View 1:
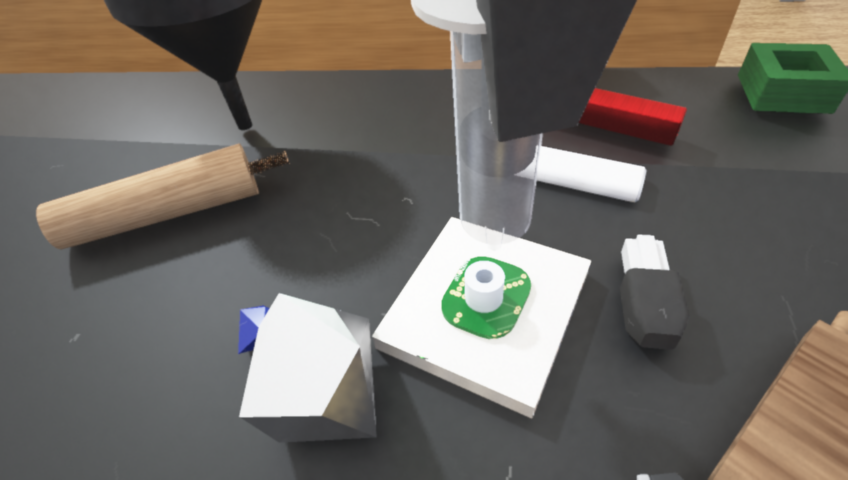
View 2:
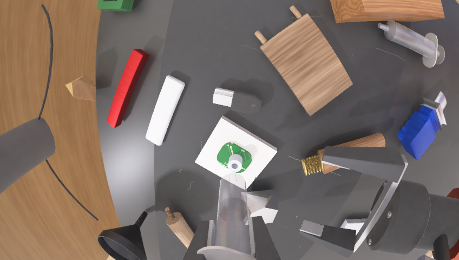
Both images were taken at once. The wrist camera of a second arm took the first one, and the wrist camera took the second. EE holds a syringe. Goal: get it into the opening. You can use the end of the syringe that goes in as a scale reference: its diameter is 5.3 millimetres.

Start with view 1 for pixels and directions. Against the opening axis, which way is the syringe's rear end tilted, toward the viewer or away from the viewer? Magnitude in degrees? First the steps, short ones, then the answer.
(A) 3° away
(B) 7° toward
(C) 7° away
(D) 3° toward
Tip at (494, 244)
30 mm back along its center line: (497, 168)
If it were straight, that would be at (498, 158)
The difference has a component of 9.4 px toward the viewer
At about 2.73 px/mm, that's 9.4 / 2.73 = 3.4 mm
Its rear end leans asin(3.4 / 30) = 7° that way, so its tip points away from the viewer
Final answer: B

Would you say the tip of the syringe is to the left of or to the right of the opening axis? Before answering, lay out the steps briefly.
Tip at (494, 244), opening at (484, 276)
Gap along the axis ≈ 13.7 mm
Pushed straight in, it lands at (492, 275)
Its miss has a component of 8.1 px to the right
Scale that way ≈ 3.38 px/mm
Offset = 8.1 / 3.38 = 2.4 mm
Final answer: right
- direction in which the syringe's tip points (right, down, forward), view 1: [0.09, 0.59, 0.80]
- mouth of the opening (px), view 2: (234, 166)
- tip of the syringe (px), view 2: (232, 173)
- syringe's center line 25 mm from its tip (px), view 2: (232, 195)
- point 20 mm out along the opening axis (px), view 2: (231, 180)
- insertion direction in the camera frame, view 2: [0.11, -0.35, 0.93]
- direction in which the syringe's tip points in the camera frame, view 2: [0.00, -0.37, 0.93]
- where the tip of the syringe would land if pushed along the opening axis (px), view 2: (234, 163)
